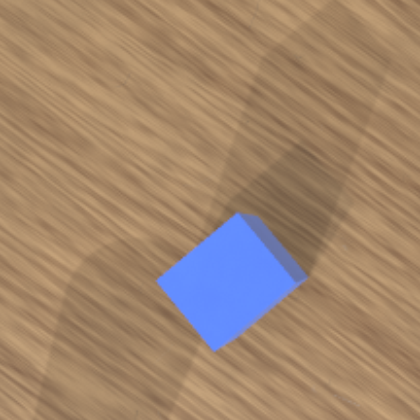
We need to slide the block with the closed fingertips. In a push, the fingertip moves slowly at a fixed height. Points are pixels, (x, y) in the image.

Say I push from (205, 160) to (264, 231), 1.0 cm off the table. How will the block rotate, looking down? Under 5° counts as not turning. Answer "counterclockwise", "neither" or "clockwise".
clockwise
